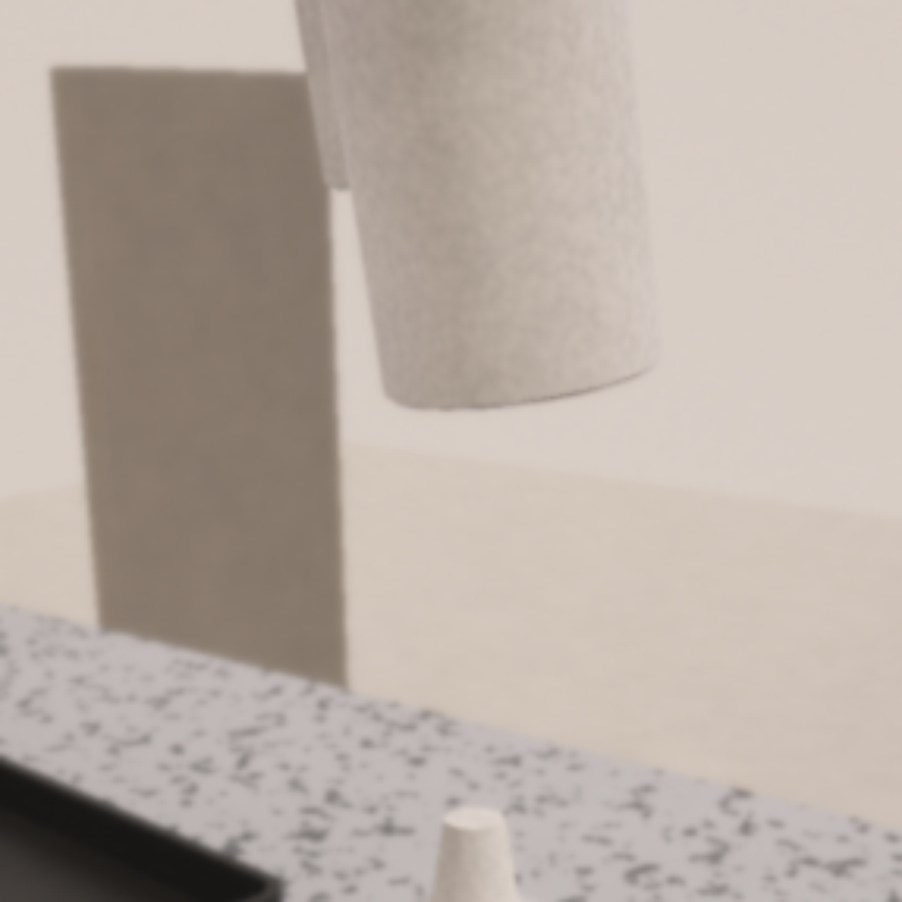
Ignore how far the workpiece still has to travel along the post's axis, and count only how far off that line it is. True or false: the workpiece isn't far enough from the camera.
True
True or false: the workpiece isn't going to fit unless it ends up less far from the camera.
False
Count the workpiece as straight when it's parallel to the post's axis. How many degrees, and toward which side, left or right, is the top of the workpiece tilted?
7.6 degrees, left
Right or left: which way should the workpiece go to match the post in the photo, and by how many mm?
Left, 3.2 mm
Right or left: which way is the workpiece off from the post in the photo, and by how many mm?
Right, 3.2 mm
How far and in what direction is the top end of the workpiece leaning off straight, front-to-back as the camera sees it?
4.0° toward the camera
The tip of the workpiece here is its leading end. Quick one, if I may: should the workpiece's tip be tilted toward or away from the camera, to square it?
Toward
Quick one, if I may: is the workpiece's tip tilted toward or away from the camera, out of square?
Away
